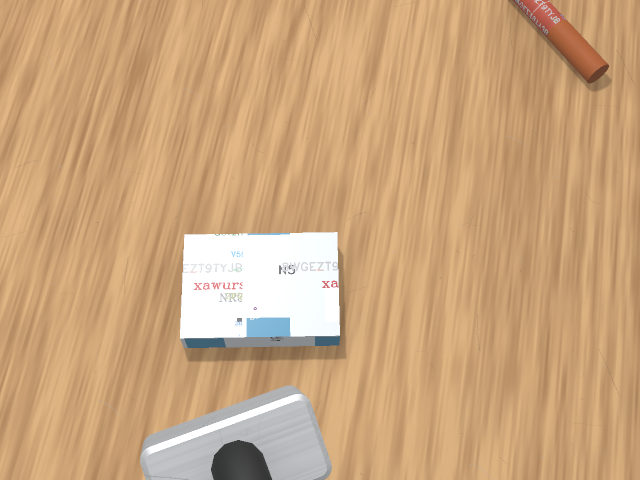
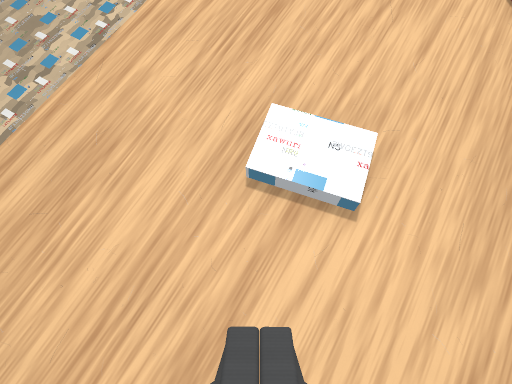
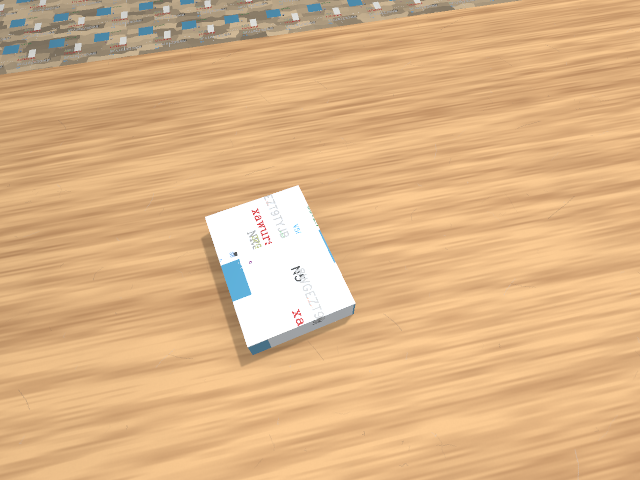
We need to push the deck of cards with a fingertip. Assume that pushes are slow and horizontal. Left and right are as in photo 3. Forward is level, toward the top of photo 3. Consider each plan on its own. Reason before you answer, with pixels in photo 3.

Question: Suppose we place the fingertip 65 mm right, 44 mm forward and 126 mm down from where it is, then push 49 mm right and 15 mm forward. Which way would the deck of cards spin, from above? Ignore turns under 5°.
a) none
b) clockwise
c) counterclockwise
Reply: Center of mass: (277, 264)
Path: (164, 294) to (252, 270)
Looking along the push, its line passes 1 mm left of the center of mass.
That leaves almost no lever to turn it.
Answer: a

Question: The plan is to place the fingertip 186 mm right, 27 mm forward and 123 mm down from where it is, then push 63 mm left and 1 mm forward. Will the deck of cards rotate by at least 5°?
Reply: Center of mass: (277, 264)
Path: (378, 320) to (262, 318)
Looking along the push, its line passes 34 mm left of the center of mass.
Pushing on the left turns it clockwise.
Answer: Yes.

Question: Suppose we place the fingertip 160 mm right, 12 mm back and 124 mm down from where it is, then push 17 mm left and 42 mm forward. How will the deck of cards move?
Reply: Center of mass: (277, 264)
Path: (332, 396) to (299, 315)
Looking along the push, its line passes 1 mm right of the center of mass.
That leaves almost no lever to turn it.
Answer: It slides along with almost no turn.
